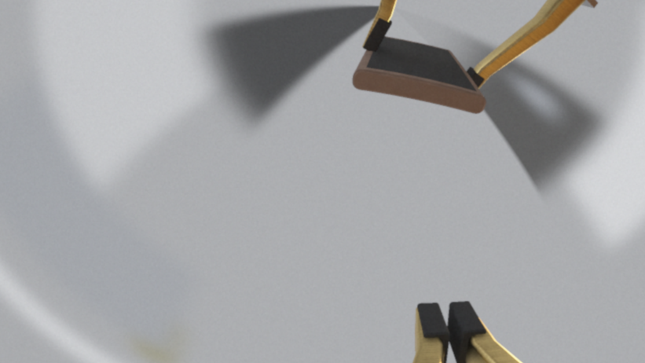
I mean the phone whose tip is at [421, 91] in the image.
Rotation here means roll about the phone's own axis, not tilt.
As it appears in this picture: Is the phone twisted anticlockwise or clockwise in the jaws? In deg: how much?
Anticlockwise, 17.8°

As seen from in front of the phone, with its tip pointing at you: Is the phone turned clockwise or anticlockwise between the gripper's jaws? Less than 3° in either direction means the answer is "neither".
Anticlockwise

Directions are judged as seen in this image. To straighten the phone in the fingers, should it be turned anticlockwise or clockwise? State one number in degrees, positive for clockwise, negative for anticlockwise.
17.8

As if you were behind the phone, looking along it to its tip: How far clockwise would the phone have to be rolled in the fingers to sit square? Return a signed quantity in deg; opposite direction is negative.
-17.8
